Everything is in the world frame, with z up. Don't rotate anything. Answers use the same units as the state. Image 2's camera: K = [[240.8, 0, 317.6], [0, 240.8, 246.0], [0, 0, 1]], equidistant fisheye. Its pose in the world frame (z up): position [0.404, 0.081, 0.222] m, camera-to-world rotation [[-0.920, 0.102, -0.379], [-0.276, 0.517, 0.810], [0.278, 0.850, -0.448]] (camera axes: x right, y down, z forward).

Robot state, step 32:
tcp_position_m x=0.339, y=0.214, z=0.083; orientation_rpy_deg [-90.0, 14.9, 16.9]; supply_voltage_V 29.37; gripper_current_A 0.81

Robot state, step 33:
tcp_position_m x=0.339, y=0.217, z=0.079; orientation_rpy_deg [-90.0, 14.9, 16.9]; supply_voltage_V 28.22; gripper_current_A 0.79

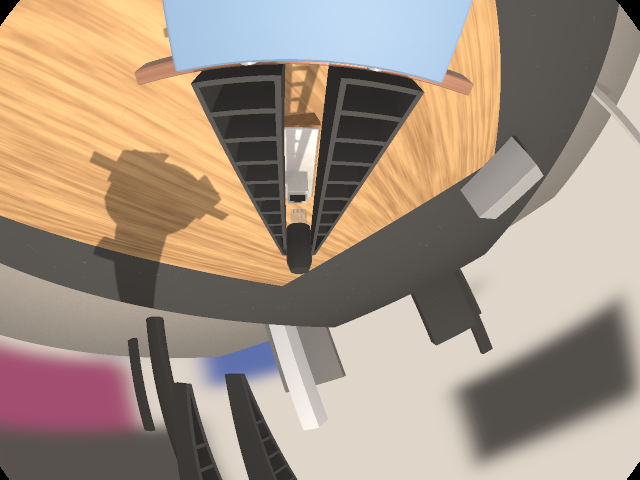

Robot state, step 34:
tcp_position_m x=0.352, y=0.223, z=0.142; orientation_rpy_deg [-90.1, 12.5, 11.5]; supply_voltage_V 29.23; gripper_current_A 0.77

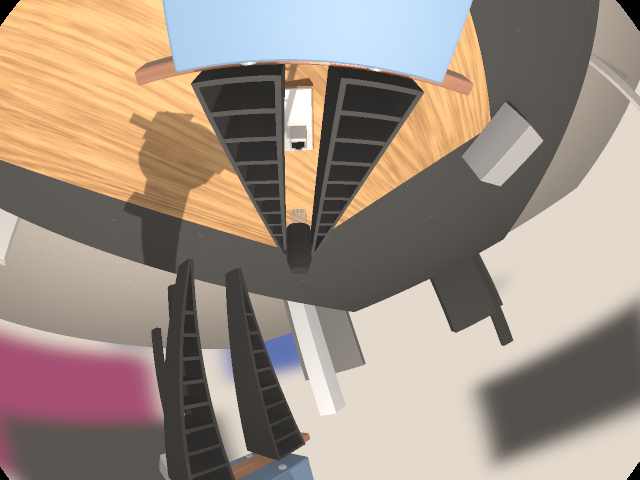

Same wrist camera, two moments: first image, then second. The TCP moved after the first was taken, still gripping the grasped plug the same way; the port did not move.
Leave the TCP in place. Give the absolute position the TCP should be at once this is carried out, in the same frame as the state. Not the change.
x=0.352, y=0.223, z=0.142

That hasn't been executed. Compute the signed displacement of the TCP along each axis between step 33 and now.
x=0.013, y=0.006, z=0.063
